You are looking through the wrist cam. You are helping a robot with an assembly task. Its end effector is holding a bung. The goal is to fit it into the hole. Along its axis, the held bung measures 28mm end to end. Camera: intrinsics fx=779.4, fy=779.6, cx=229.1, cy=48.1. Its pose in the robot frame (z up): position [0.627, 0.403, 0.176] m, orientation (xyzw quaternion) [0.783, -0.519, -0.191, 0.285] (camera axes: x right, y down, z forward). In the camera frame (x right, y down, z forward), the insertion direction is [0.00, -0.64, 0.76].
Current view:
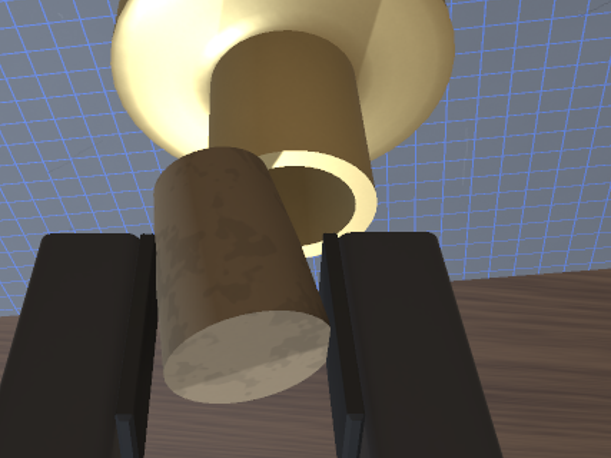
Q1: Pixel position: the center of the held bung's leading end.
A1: [211, 187]
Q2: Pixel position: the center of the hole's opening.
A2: [291, 208]
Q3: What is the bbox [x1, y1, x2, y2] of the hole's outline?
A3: [227, 165, 355, 246]
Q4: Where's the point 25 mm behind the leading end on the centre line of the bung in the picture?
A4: [246, 340]
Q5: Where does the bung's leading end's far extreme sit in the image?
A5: [214, 222]
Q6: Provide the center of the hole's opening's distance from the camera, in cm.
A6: 12.8 cm
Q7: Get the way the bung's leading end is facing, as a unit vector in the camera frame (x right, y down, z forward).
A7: [-0.19, -0.64, 0.75]
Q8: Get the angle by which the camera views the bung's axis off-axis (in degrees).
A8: 51°
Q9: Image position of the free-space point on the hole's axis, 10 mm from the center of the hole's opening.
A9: [295, 261]
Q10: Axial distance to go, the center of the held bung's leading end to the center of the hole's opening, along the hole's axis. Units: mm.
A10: 3 mm
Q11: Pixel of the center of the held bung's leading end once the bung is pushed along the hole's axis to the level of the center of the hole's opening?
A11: [212, 170]
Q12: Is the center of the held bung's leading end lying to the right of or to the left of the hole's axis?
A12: left
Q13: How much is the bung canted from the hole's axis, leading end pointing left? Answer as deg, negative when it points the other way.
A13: 11
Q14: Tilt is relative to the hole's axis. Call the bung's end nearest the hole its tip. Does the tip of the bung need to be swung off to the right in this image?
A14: Yes.
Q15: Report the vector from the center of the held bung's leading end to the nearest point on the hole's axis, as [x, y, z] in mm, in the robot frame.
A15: [-3.5, -15.1, 0.0]
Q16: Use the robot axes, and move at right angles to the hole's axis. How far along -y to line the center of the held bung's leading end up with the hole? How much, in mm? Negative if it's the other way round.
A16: 15
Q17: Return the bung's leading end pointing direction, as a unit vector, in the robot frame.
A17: [-0.07, 0.18, -0.98]
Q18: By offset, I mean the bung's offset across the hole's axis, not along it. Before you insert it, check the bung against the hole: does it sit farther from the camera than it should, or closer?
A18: Closer
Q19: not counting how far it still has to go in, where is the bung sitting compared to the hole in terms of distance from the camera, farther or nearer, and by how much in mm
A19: nearer, 10 mm
